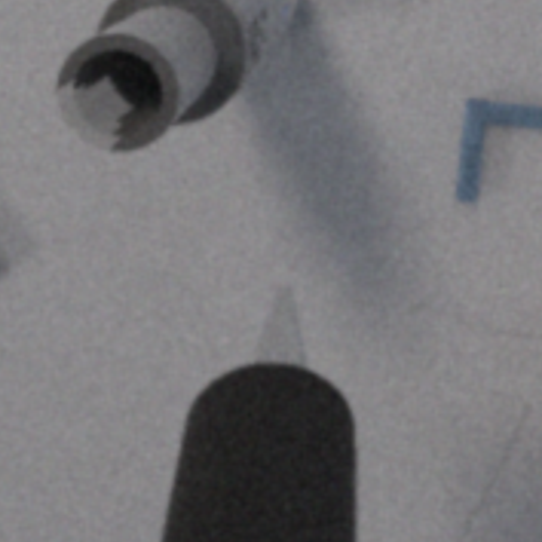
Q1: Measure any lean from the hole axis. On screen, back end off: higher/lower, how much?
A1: Lower, 10°

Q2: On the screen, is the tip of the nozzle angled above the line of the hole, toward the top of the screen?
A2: Yes

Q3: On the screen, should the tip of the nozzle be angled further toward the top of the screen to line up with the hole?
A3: No

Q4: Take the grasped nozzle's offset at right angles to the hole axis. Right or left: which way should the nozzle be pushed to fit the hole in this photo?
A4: It should be pushed to the left.

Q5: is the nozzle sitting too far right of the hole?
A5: yes

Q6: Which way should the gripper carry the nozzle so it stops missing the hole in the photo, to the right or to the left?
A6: It should carry it to the left.

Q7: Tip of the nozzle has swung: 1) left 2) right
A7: 1

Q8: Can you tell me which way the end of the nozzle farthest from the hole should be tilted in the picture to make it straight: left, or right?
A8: Left

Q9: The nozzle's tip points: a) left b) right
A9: a

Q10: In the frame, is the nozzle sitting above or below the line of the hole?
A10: Below
